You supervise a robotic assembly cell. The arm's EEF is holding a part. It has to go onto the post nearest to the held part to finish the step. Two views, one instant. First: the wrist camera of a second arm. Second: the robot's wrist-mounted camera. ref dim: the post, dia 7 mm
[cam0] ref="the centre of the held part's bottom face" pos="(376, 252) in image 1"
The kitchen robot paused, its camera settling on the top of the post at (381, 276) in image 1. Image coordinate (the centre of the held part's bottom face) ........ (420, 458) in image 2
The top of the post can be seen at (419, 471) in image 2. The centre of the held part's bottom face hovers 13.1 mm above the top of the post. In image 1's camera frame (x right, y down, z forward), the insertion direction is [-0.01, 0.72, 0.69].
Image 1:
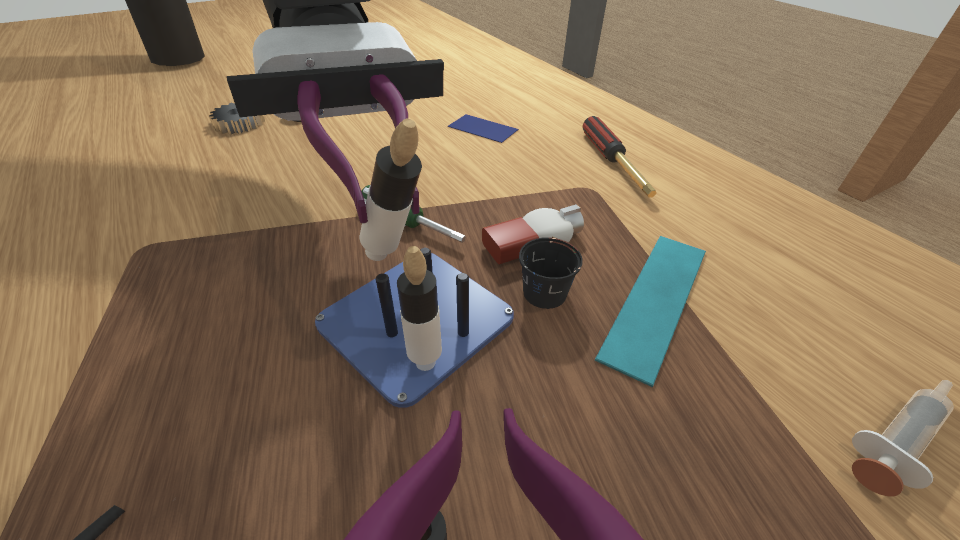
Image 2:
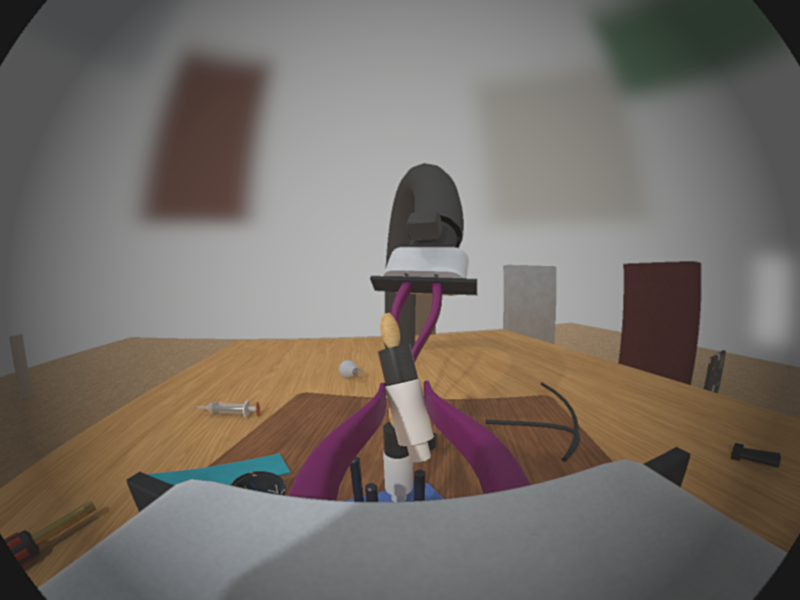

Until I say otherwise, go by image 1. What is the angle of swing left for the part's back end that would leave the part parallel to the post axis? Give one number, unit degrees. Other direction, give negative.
+14
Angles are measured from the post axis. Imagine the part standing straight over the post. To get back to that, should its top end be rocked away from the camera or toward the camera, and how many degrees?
Away from the camera, 17 degrees.
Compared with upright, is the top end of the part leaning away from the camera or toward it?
toward
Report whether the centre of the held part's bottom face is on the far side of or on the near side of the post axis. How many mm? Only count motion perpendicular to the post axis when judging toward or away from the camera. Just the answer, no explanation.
4.8 mm to the far side
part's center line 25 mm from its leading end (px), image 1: (383, 222)
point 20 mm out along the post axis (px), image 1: (376, 247)
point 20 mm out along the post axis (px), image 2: (420, 444)
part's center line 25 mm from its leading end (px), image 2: (410, 417)
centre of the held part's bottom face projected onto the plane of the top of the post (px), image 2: (420, 476)
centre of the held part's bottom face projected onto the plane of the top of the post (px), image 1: (379, 270)
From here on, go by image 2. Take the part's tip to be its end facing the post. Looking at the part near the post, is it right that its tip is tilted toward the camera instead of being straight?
Yes
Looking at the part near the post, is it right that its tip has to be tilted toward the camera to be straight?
No
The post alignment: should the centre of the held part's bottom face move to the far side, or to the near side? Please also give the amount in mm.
4.8 mm to the far side
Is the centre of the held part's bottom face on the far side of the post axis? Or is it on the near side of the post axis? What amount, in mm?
4.8 mm to the near side
